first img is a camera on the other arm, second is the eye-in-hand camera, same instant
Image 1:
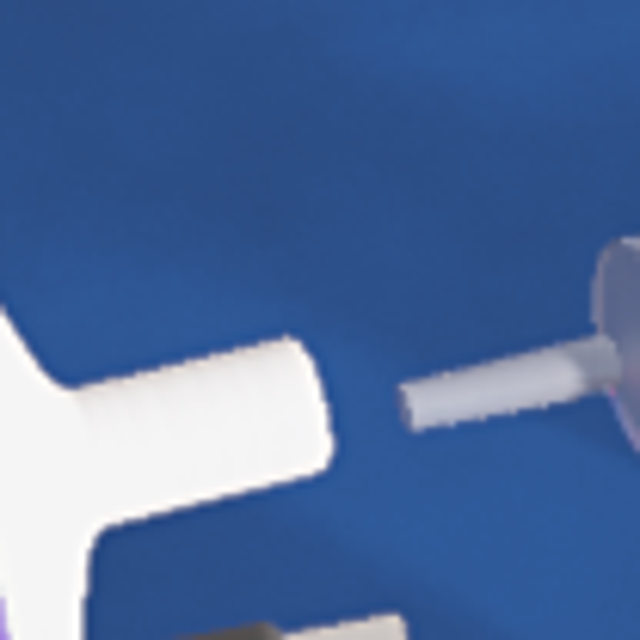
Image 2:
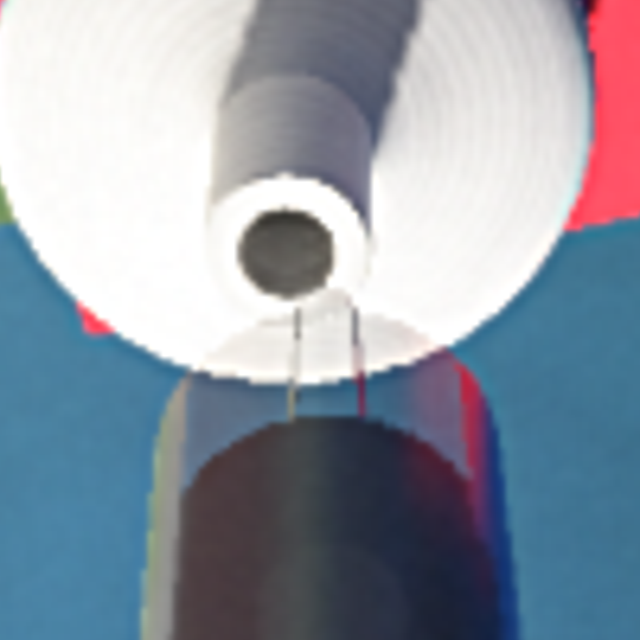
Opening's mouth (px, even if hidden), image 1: (306, 403)
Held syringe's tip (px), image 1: (404, 407)
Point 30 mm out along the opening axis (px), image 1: (599, 330)
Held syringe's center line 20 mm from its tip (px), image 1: (599, 364)
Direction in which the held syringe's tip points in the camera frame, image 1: [-0.97, 0.21, -0.15]
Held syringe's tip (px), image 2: (326, 314)
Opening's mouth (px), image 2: (286, 253)
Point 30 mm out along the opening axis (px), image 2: (279, 423)
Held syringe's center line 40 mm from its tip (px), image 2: (330, 582)
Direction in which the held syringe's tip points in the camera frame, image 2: [-0.02, -0.47, 0.88]
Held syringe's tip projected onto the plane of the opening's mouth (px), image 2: (327, 263)
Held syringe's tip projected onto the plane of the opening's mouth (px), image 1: (309, 431)

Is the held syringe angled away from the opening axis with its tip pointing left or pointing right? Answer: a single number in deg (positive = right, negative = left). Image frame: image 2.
-1

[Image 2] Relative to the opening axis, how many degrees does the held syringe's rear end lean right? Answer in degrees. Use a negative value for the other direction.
1

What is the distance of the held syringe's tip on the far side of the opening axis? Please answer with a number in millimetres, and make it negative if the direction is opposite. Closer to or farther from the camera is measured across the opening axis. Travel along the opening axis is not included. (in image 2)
1

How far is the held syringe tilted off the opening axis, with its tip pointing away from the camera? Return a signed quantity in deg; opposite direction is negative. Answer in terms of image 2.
-1

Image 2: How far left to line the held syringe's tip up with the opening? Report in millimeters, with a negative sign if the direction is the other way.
3

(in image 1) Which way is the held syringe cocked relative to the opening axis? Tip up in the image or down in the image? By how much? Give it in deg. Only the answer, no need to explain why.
Up, 2°

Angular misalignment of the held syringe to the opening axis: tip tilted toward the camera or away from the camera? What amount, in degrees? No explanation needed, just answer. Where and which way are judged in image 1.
0°

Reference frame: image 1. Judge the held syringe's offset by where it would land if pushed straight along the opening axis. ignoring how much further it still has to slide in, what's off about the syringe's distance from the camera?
it's too far

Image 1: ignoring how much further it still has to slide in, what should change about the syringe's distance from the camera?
make it closer
